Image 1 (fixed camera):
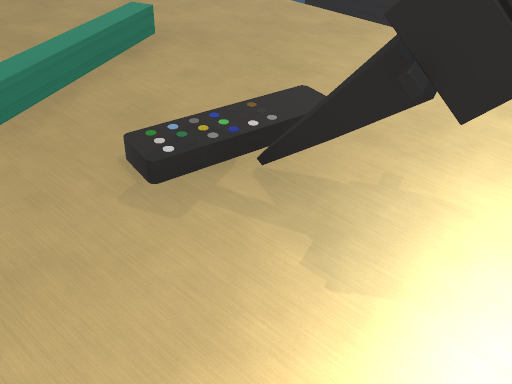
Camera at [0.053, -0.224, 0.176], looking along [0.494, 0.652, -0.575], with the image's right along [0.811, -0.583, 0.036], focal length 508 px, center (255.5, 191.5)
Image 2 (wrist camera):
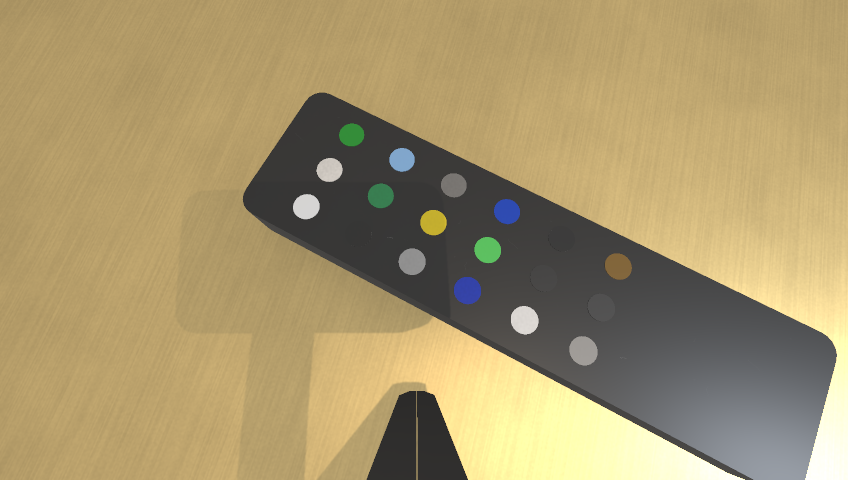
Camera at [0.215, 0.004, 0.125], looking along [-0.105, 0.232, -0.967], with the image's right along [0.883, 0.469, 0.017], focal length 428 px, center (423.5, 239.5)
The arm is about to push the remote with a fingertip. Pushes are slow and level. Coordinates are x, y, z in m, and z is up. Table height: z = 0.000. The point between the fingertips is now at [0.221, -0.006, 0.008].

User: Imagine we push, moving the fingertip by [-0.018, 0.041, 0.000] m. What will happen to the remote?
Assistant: It slides, and turns clockwise by about 15° (seen from above).
